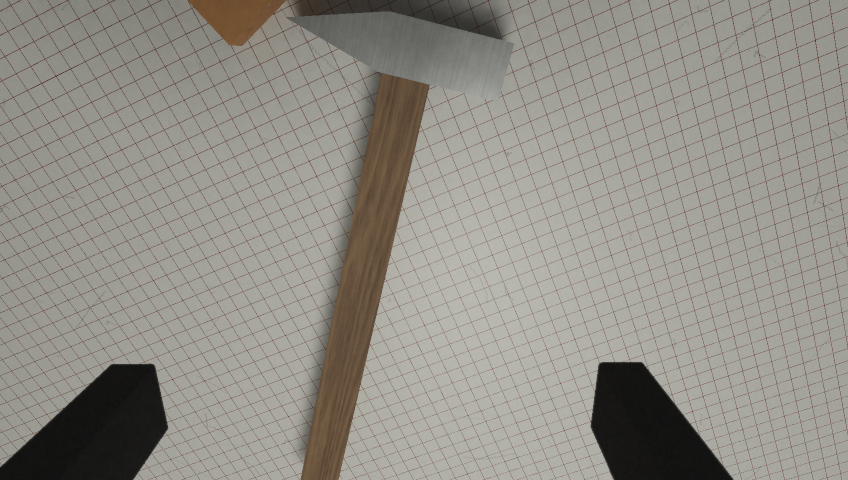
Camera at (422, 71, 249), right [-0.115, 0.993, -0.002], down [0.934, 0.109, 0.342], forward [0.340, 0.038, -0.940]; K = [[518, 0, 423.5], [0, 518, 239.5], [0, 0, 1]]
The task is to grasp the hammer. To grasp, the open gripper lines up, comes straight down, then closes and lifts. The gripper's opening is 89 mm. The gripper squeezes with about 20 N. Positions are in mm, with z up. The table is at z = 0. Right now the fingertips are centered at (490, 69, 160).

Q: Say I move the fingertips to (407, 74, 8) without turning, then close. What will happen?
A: A finger hits the hammer on the way in.

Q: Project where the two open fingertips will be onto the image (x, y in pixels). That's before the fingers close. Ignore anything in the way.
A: (331, 16) and (539, 14)

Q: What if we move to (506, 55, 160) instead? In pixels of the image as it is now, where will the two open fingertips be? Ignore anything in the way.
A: (97, 452) and (510, 451)

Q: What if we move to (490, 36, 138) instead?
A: (65, 327) and (431, 326)

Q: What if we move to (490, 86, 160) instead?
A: (242, 405) and (672, 404)
